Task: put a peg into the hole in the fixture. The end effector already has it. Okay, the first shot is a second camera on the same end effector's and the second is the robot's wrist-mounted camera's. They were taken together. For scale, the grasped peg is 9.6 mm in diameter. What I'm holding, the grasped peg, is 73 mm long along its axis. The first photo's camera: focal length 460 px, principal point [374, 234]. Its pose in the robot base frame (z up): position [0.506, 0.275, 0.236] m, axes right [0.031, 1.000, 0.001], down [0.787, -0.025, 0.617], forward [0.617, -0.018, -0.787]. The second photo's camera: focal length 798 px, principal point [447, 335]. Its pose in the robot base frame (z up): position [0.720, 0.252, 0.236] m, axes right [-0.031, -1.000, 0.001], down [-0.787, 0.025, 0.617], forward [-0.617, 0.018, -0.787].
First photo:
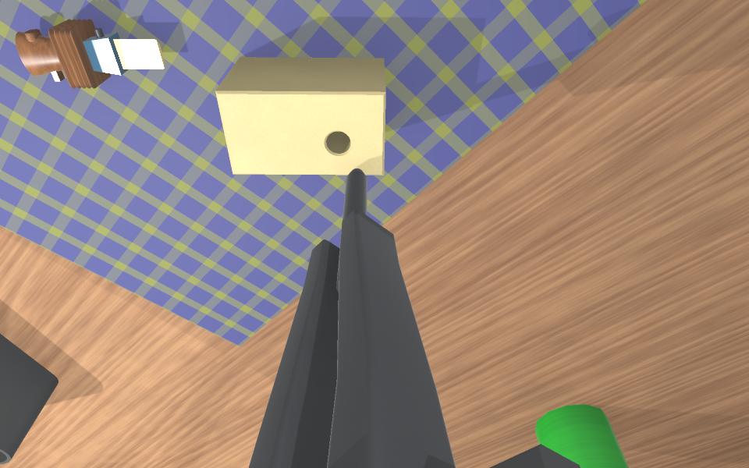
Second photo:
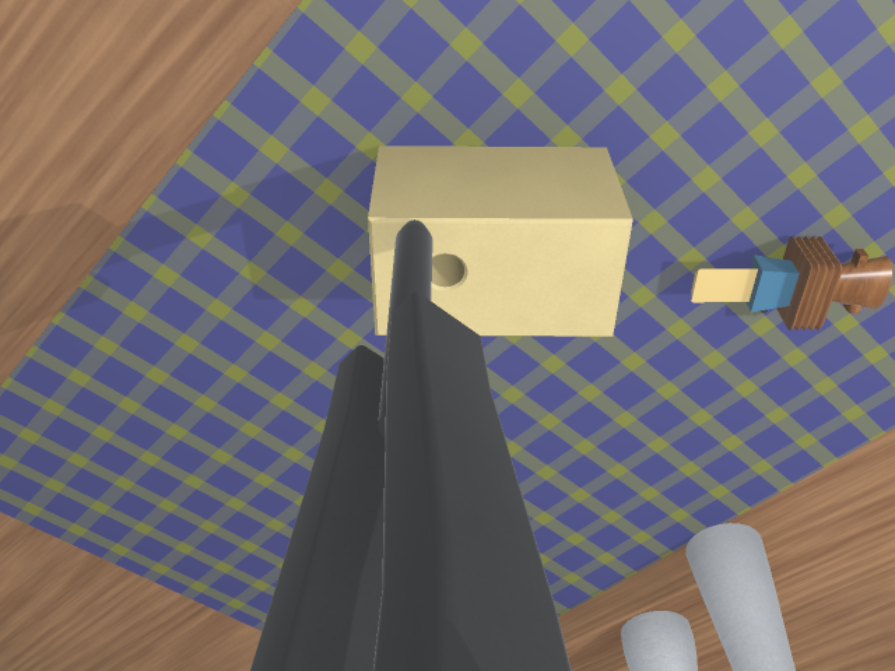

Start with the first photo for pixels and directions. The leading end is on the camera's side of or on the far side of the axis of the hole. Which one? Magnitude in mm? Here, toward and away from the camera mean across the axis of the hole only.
Far side, 13.5 mm
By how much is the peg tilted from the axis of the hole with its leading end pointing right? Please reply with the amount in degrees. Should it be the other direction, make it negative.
0
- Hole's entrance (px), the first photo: [338, 143]
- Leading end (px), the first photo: [357, 173]
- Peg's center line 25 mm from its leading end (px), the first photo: [355, 205]
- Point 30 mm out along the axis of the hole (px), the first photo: [333, 179]
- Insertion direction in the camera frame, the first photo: [0.00, -0.62, 0.79]
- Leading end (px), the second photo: [414, 229]
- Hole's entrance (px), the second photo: [445, 272]
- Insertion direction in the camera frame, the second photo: [0.00, -0.62, 0.79]
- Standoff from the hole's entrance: 1.5 mm
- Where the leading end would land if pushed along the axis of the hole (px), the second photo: [415, 226]
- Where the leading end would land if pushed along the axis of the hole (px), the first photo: [357, 172]
